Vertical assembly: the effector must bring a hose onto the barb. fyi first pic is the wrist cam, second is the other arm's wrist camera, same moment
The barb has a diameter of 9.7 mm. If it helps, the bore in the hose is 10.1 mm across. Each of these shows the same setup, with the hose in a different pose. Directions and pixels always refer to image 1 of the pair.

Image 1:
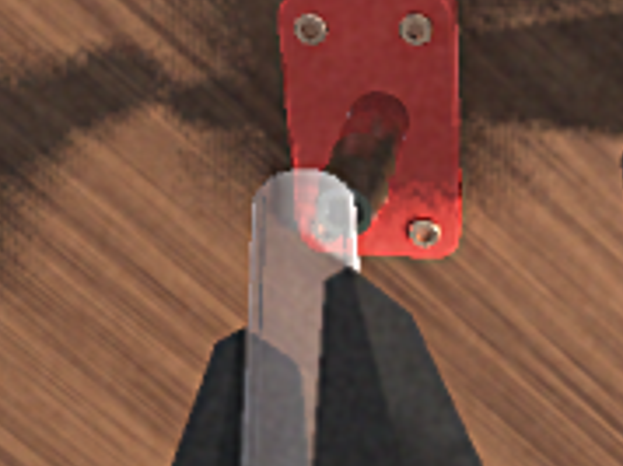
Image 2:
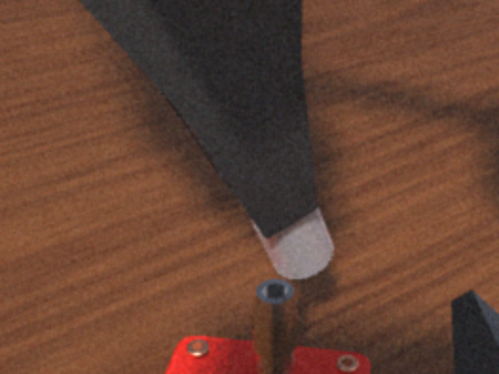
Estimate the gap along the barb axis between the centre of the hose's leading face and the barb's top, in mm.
7.0

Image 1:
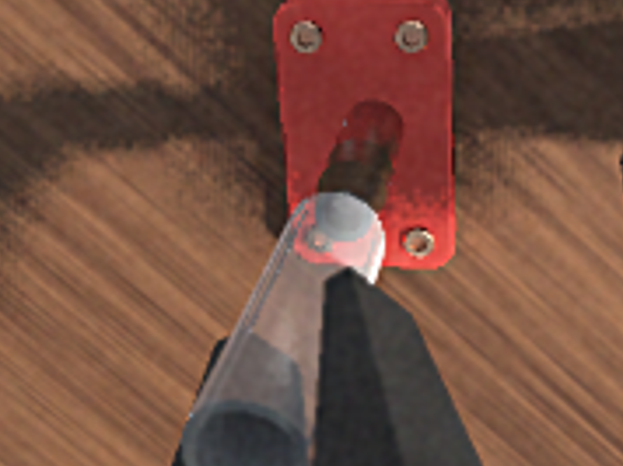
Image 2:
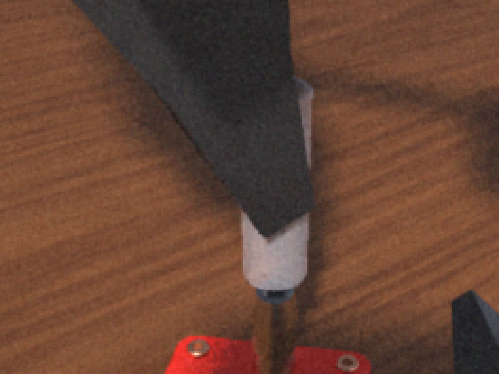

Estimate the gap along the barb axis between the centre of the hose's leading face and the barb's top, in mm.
4.9
